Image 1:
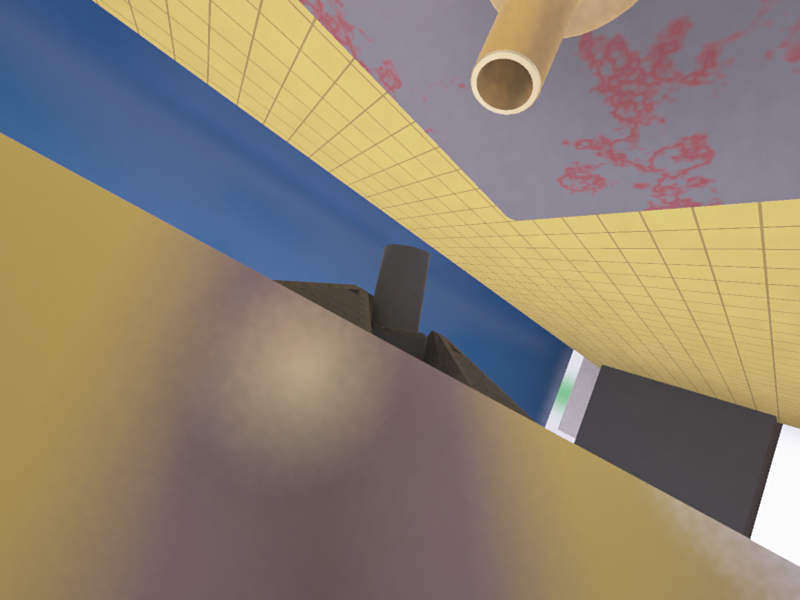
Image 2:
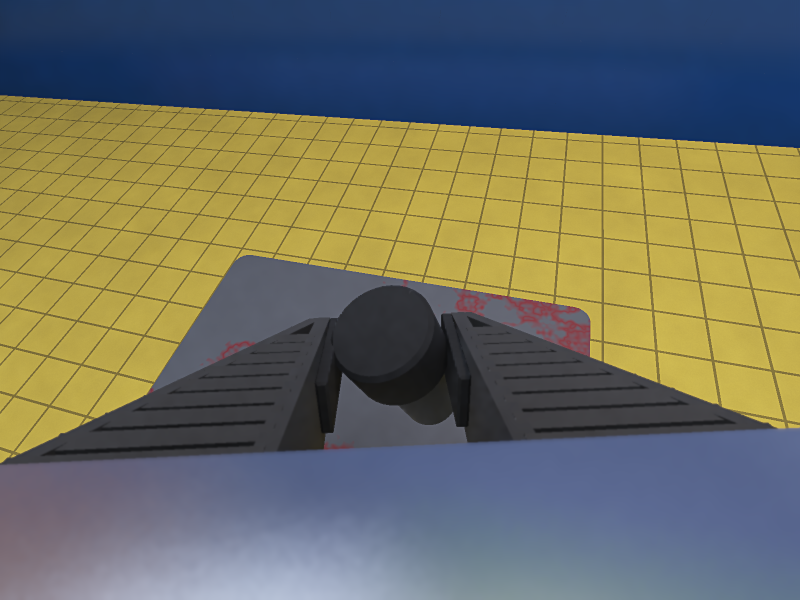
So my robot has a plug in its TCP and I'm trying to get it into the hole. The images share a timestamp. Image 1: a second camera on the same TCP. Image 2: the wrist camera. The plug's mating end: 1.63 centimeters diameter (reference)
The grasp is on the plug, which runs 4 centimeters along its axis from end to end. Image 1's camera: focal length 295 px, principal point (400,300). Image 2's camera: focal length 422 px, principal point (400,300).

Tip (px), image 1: (407,251)
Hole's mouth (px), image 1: (503,86)
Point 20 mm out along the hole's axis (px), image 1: (478,143)
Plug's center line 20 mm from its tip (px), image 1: (396,311)
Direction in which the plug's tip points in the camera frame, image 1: [0.19, -0.98, 0.06]
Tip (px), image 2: (430,398)
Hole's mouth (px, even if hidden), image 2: (432,499)
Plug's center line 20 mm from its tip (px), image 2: (408,368)
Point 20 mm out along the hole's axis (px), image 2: (430,485)
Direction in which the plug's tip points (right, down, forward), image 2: [0.32, 0.54, 0.78]
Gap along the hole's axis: 54.5 mm
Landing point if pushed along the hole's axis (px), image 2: (435,455)
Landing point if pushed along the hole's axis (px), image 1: (470,111)

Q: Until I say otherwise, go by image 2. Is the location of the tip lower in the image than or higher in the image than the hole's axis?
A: Higher

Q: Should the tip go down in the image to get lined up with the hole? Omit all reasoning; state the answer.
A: Yes

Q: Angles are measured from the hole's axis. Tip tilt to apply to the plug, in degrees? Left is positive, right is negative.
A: +13°

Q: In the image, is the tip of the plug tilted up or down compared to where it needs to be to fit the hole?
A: up

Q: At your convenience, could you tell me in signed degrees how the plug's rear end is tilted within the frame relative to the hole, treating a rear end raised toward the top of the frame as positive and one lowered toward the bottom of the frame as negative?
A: -2°
